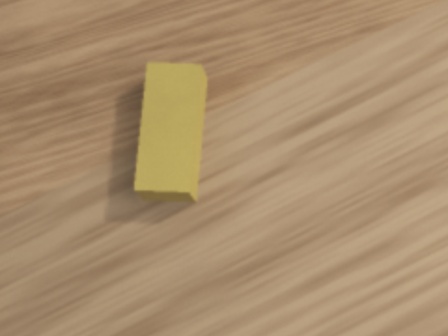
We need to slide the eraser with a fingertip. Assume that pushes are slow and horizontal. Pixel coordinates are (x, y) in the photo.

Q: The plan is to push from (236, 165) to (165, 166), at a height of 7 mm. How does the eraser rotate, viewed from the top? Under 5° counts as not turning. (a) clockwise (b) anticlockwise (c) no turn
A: a
